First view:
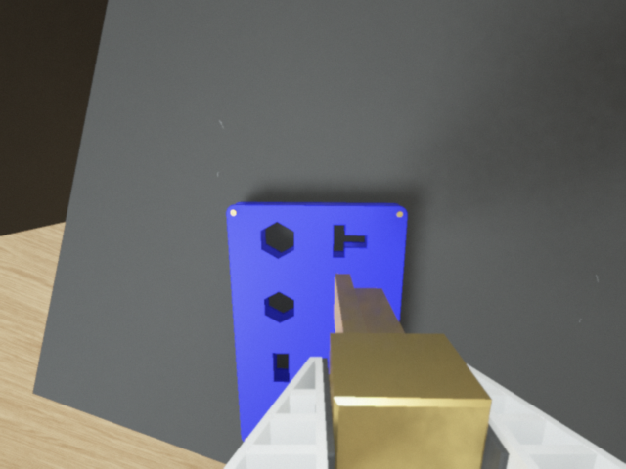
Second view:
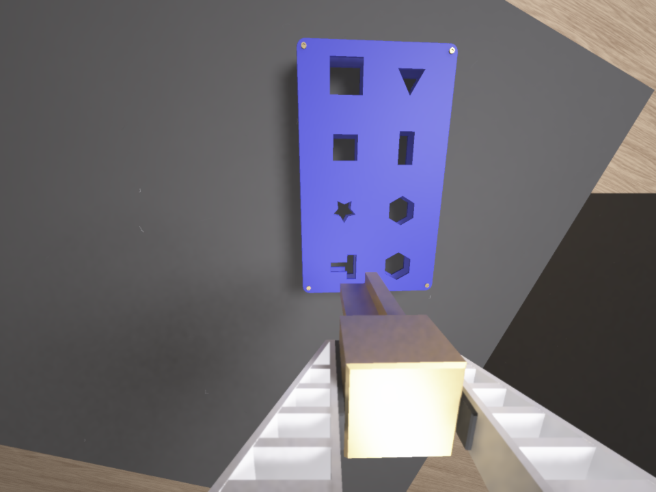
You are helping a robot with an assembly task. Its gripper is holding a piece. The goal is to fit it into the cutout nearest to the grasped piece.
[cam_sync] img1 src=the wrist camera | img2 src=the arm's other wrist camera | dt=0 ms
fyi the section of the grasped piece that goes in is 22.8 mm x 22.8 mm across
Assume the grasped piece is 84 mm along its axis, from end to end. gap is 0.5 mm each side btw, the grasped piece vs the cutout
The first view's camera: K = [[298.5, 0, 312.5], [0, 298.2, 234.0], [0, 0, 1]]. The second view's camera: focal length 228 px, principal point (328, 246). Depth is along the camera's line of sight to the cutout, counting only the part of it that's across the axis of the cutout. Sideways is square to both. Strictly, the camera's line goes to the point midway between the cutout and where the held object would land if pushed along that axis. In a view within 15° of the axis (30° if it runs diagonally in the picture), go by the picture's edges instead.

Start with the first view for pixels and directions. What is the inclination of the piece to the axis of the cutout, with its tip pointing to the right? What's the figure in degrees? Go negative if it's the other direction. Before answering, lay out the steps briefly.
Tip at (357, 295)
50 mm back along its center line: (377, 362)
If it were straight, that would be at (371, 362)
The difference has a component of 5.5 px to the right
At about 3.12 px/mm, that's 5.5 / 3.12 = 1.8 mm
Its back end leans asin(1.8 / 50) = 2° that way, so its tip points to the left
Answer: -2
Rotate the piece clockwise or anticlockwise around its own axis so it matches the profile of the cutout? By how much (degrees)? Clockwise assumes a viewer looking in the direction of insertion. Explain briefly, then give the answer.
Across its tip, its midline runs from (334, 295) to (381, 295)
Matched to the cutout, that would run from (334, 295) to (381, 295)
So it's rolled about 0°
Answer: 0°
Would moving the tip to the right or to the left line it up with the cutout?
right
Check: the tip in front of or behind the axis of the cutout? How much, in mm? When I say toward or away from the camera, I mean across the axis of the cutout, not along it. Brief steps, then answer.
The first view: tip at (357, 295), cutout at (350, 241)
The second view: tip at (358, 289), cutout at (343, 267)
Let g be the gap along the axis, d the offset away from the first view's camera, and s the offset to the right in the first view
s ≈ -2.8 mm
In the first view it looks 26.4 mm out along the axis: 0.26 g + 0.96 d + 0.02 s = 26.4
In the second view it looks 16.1 mm out along the axis: 0.34 g - 0.93 d - 0.11 s = 16.1
Solving: g = 70.0 mm, d = 8.6 mm
Answer: 8.6 mm behind
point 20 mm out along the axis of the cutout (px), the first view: (352, 249)
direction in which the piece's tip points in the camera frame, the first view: [0.02, -0.23, 0.97]
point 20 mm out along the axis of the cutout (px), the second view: (346, 274)
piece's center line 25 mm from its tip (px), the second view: (365, 308)
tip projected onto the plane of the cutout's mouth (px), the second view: (344, 258)
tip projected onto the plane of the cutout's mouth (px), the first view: (349, 253)
